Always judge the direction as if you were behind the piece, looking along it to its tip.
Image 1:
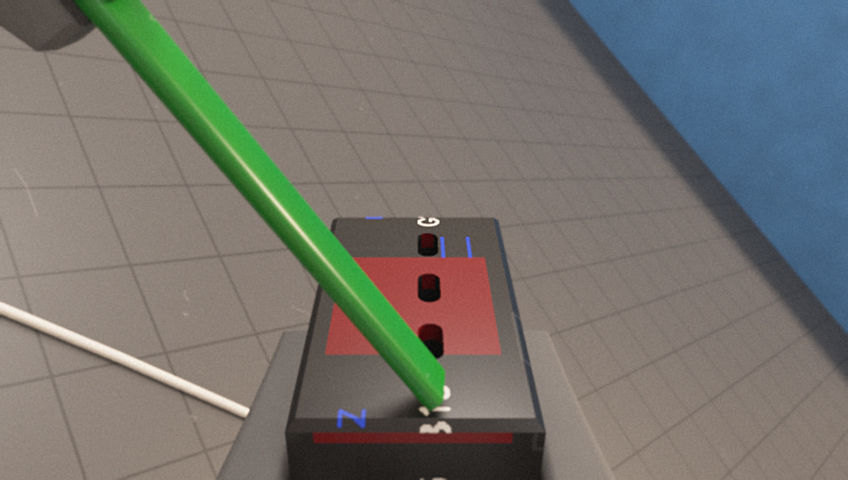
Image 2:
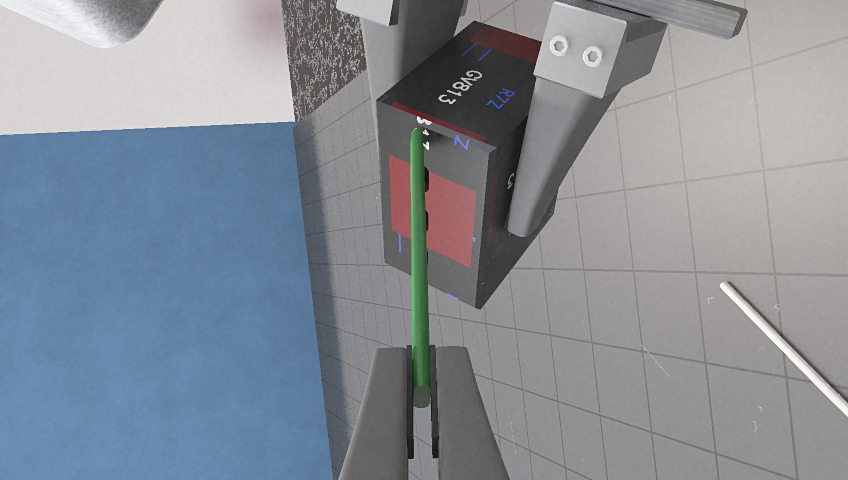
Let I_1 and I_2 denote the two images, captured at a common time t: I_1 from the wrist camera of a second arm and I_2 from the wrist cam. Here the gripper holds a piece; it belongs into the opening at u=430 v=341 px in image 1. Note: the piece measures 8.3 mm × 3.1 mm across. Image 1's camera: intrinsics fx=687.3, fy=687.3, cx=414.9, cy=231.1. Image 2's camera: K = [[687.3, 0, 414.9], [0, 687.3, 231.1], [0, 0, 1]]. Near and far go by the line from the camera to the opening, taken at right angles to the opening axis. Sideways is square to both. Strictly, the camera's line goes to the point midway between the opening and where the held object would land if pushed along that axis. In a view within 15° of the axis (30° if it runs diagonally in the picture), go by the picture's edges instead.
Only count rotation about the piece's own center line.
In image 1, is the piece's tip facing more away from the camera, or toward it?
away
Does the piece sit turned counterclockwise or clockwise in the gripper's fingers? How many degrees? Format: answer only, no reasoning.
3.3 degrees clockwise
